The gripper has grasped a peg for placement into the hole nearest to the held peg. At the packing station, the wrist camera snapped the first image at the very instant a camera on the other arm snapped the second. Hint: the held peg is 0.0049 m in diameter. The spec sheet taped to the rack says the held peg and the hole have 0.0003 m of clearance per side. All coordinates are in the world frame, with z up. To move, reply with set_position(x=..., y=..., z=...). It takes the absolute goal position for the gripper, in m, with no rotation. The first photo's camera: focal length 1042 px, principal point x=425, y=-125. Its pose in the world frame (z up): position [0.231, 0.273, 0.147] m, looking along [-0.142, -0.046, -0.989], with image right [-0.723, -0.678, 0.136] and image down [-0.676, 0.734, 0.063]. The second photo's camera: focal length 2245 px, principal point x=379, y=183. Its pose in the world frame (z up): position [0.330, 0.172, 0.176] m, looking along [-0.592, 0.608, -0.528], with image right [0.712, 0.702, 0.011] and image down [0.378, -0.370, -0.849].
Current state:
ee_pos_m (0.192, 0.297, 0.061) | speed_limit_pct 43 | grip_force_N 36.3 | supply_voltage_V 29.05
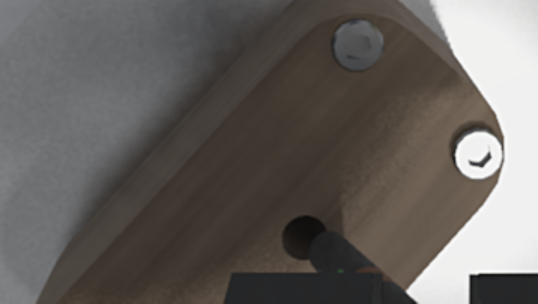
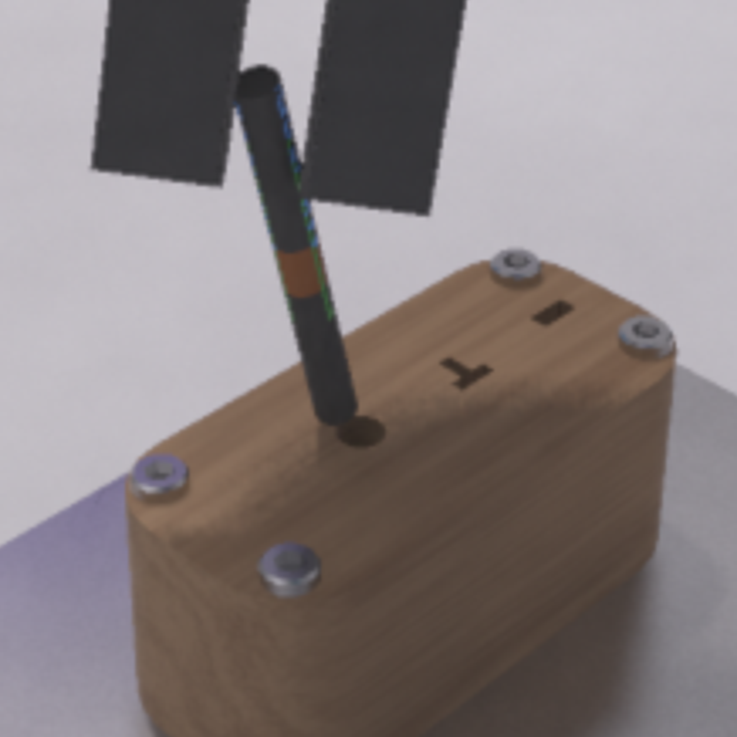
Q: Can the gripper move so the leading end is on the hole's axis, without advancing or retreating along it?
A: set_position(x=0.195, y=0.298, z=0.061)
